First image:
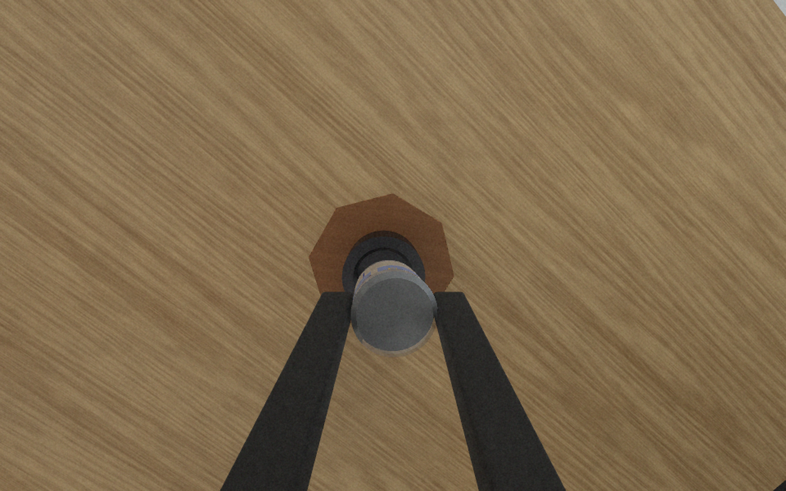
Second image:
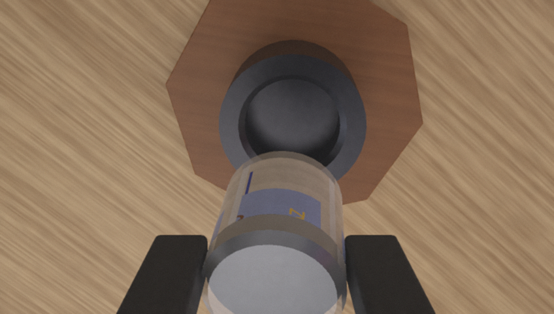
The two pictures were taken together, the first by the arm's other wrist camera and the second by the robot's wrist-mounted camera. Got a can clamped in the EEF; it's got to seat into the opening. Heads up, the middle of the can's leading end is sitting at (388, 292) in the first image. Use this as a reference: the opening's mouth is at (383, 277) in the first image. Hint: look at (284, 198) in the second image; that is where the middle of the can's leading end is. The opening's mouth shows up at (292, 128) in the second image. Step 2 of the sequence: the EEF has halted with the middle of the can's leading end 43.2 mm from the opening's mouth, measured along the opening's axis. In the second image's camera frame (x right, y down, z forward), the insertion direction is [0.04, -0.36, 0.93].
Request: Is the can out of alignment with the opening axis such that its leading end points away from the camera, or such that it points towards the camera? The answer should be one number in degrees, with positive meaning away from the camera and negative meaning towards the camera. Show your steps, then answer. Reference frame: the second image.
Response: If it were straight, the can would be seen about 26° from end-on
It's seen about 32° from end-on
Its rear end leans 32 - 26 = 6° away from the camera, so its leading end points towards the camera
Answer: -6
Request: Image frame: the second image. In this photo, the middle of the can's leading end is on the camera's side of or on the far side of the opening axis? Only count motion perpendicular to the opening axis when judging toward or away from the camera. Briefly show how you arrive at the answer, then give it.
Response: The second image: leading end at (284, 198), opening at (292, 128)
The first image: leading end at (388, 292), opening at (383, 277)
Let g be the gap along the axis, d the offset away from the second image's camera, and s the offset to the right in the second image
s ≈ -1.4 mm
In the second image it looks 18.5 mm out along the axis: 0.31 g + 0.95 d + 0.01 s = 18.5
In the first image it looks 6.8 mm out along the axis: 0.27 g - 0.96 d - 0.06 s = 6.8
Solving: g = 43.6 mm, d = 5.3 mm
Answer: Far side
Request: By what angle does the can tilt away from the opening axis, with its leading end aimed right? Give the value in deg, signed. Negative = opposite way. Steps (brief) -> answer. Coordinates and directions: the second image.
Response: Leading end at (284, 198)
30 mm back along its center line: (274, 273)
If it were straight, that would be at (280, 261)
The difference has a component of 5.3 px left
At about 4.75 px/mm, that's 5.3 / 4.75 = 1.1 mm
Its rear end leans asin(1.1 / 30) = 2° that way, so its leading end points right
Answer: 2
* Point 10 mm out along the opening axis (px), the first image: (383, 282)
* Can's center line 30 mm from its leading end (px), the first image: (393, 310)
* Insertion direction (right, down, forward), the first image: [-0.04, -0.17, 0.98]
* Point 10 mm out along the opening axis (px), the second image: (291, 138)
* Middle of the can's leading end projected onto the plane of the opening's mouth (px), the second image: (287, 142)
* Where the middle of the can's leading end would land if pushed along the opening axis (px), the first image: (386, 269)
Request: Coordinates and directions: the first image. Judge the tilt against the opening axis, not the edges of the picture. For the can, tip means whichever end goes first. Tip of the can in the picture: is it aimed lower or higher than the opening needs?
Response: lower
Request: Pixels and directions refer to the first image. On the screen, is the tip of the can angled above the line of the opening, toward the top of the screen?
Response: No
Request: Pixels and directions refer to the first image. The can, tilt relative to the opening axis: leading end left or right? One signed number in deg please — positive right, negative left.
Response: -2
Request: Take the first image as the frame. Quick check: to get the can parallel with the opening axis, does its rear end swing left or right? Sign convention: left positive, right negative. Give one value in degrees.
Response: 2
